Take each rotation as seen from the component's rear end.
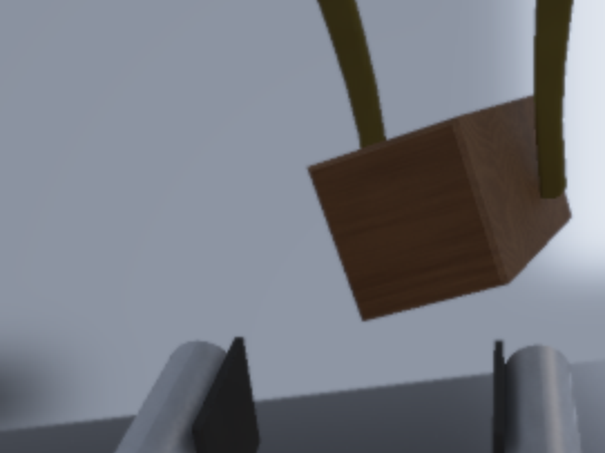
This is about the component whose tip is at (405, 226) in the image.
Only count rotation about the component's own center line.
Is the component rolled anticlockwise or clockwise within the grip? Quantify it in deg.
clockwise, 13°
